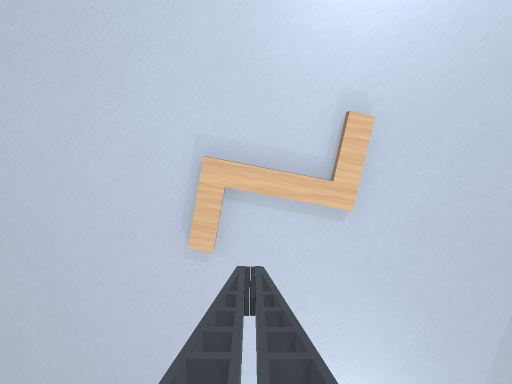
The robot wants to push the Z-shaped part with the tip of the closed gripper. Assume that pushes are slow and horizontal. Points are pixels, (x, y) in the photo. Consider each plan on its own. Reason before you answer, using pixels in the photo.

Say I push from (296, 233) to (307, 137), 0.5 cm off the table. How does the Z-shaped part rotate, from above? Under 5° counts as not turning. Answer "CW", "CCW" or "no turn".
Center of mass: (278, 183)
Looking along the push, its line passes 2.4 cm right of the center of mass.
Pushing on the right turns it counterclockwise.
Answer: CCW

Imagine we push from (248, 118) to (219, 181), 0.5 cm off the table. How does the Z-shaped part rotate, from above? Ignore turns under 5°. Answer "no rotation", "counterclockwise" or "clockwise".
Center of mass: (278, 183)
Looking along the push, its line passes 5.5 cm right of the center of mass.
Pushing on the right turns it counterclockwise.
Answer: counterclockwise

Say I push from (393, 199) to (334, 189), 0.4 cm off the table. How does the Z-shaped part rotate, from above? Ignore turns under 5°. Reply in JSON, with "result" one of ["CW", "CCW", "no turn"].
Center of mass: (278, 183)
Looking along the push, its line passes 0.3 cm right of the center of mass.
That leaves almost no lever to turn it.
Answer: {"result": "no turn"}

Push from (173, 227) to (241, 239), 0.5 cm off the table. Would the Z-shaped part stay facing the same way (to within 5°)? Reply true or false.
Center of mass: (278, 183)
Looking along the push, its line passes 6.6 cm right of the center of mass.
Pushing on the right turns it counterclockwise.
Answer: false

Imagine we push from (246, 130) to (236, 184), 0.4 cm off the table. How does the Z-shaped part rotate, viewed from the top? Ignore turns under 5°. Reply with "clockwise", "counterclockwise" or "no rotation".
Center of mass: (278, 183)
Looking along the push, its line passes 4.2 cm right of the center of mass.
Pushing on the right turns it counterclockwise.
Answer: counterclockwise
